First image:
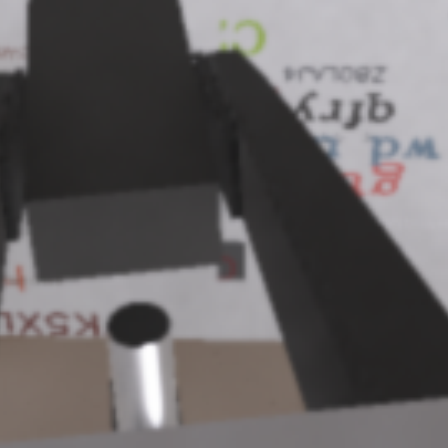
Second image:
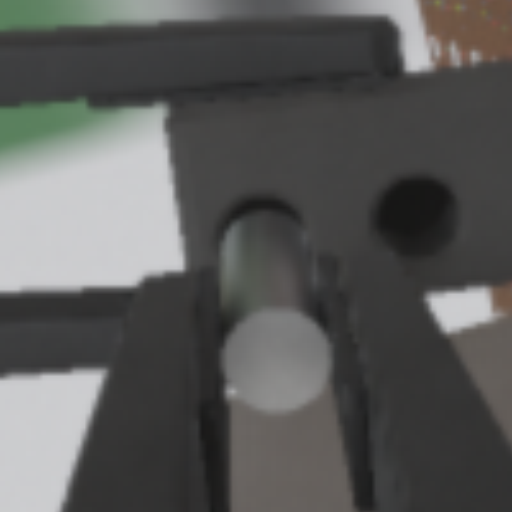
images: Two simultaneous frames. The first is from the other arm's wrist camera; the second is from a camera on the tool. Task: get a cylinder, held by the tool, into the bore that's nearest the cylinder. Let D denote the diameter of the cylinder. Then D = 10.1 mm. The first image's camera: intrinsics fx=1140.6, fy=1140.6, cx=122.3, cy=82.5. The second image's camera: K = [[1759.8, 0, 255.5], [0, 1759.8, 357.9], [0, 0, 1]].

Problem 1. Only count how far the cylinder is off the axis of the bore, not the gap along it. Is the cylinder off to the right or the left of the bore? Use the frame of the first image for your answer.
It's off to the right.
